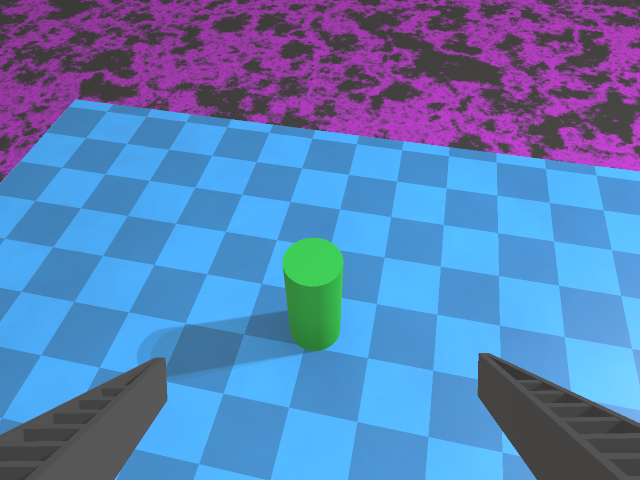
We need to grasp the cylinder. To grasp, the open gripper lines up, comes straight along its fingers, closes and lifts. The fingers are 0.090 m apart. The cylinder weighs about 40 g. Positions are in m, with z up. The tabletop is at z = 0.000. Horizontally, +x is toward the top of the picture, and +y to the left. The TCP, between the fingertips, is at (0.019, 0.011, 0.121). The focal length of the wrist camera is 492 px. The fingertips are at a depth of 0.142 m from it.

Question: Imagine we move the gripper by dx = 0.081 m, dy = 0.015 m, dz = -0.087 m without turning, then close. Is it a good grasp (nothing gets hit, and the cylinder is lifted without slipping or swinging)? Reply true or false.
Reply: true

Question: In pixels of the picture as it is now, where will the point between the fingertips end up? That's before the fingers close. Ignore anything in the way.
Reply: (294, 300)

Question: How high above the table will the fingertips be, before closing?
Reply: 0.034 m

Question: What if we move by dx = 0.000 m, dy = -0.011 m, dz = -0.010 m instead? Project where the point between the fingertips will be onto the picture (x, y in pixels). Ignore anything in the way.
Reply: (357, 390)

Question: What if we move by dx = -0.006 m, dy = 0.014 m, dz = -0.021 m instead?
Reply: (276, 422)

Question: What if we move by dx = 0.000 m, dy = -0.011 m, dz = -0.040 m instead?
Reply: (353, 424)

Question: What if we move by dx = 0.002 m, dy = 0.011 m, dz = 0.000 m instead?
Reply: (282, 370)

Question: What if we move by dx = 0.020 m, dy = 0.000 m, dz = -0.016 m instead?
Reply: (322, 340)

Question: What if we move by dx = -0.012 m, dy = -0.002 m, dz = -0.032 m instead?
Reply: (330, 453)

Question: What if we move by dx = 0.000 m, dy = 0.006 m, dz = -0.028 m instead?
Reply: (303, 411)

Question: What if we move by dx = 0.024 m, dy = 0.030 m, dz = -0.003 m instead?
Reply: (230, 310)
